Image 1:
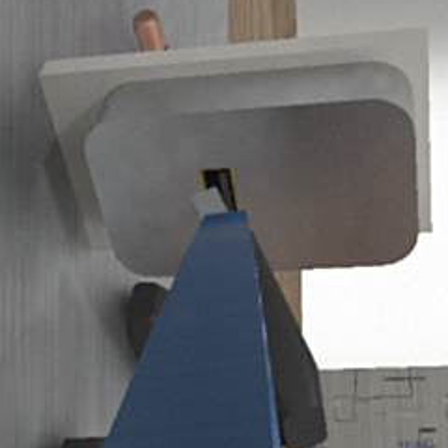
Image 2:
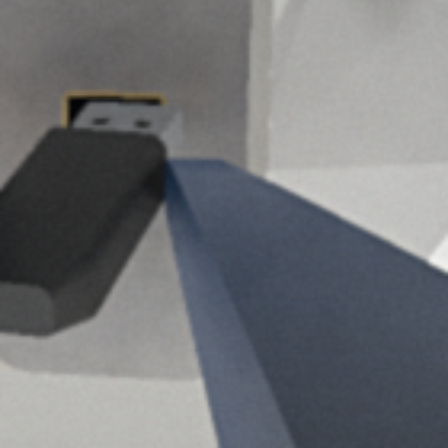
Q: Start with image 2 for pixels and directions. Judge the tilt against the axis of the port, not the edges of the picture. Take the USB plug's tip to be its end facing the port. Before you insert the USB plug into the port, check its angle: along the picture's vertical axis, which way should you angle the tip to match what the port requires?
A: Down
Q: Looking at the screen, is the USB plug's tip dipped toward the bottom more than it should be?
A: No
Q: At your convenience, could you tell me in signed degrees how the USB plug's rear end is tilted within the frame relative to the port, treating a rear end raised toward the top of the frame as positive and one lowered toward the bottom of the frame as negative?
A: -22.8°
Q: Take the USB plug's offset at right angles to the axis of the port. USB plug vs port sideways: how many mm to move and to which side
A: 3.9 mm, left
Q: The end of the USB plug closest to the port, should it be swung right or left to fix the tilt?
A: It should be swung left.
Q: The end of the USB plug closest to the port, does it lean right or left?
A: It leans right.
